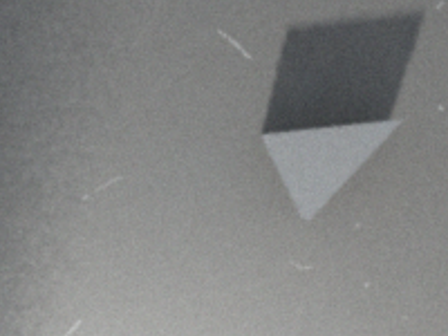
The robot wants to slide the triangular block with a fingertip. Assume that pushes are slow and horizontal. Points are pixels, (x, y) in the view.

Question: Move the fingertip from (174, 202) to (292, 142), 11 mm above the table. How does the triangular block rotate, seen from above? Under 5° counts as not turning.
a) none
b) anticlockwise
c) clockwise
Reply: c
